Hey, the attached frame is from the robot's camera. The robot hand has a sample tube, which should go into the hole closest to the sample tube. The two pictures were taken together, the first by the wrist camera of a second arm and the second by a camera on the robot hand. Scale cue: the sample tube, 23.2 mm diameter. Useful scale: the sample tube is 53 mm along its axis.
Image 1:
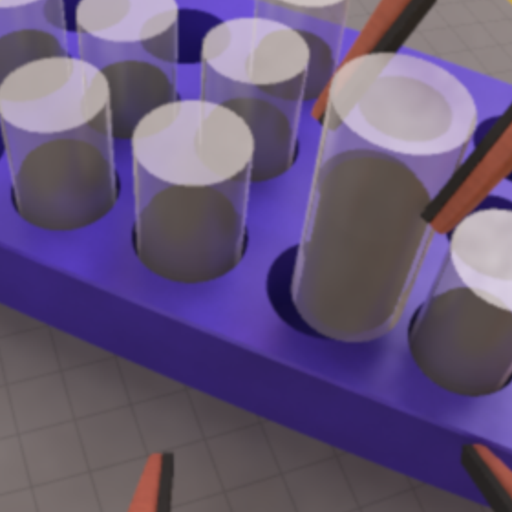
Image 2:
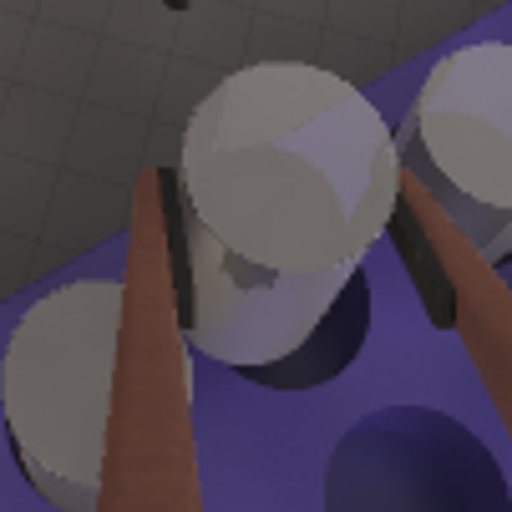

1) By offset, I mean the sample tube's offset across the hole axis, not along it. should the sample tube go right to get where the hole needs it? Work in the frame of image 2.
yes

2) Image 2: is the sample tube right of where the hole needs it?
no

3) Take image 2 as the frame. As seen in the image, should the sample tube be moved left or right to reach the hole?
Right

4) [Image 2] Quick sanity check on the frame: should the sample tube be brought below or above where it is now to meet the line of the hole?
Below

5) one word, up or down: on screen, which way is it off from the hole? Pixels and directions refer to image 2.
up

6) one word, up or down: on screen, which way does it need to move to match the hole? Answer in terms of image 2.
down
